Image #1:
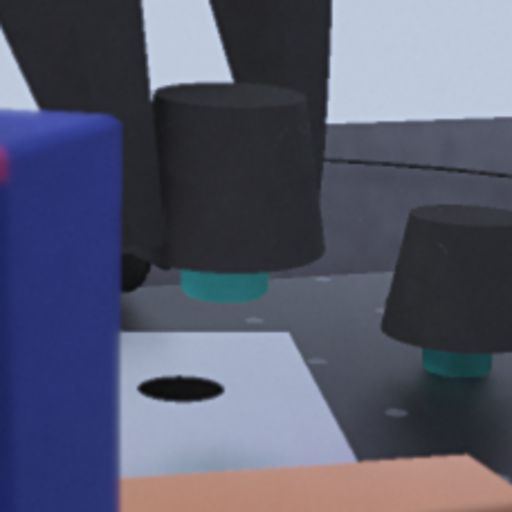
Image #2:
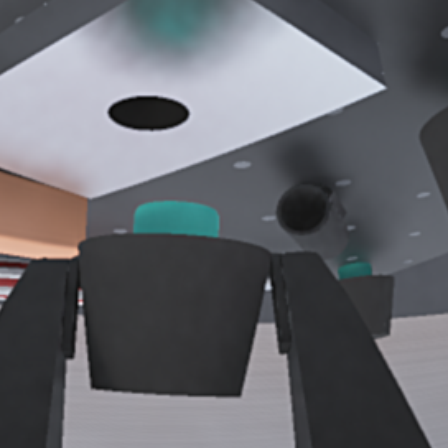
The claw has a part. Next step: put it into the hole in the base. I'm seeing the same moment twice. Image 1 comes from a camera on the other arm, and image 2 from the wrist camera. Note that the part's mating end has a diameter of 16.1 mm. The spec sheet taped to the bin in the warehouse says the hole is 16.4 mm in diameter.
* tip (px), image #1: (224, 290)
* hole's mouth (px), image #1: (181, 388)
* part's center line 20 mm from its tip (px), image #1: (227, 182)
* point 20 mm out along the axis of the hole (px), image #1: (183, 283)
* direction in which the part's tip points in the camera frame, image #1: [-0.04, 0.93, 0.36]
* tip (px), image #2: (177, 212)
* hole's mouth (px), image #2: (148, 114)
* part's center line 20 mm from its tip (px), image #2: (170, 313)
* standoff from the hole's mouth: 18.8 mm
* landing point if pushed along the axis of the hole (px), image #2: (176, 125)
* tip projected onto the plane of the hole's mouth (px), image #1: (221, 387)
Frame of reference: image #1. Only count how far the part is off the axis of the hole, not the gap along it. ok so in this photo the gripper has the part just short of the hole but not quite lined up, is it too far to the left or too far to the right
too far to the right
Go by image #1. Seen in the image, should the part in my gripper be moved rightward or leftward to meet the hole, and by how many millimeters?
Leftward, 7.5 mm
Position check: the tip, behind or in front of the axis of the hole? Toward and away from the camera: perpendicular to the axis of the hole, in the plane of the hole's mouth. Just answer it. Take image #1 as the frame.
behind
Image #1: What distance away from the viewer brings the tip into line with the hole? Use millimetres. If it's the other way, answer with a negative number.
-1.0
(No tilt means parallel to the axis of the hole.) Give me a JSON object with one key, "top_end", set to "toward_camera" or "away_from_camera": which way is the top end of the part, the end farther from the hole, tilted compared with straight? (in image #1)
{"top_end": "toward_camera"}
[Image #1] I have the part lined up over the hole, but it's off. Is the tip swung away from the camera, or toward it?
Away from the camera.
